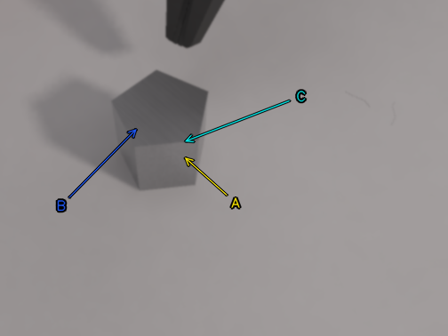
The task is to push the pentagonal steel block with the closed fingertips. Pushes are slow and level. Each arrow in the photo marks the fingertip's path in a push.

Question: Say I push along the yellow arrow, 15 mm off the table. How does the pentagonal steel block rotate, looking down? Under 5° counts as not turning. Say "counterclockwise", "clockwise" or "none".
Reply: none
